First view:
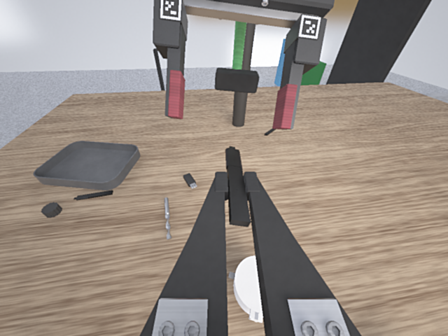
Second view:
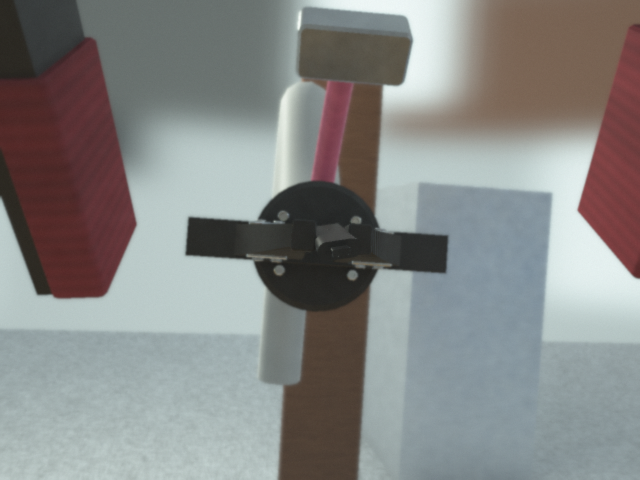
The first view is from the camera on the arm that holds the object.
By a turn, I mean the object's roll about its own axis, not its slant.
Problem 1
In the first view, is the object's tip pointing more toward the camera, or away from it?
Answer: Away
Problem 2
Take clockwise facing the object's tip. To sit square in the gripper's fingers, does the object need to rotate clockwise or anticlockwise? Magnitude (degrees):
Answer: Clockwise, 12.6°
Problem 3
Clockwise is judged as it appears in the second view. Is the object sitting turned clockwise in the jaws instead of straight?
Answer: No
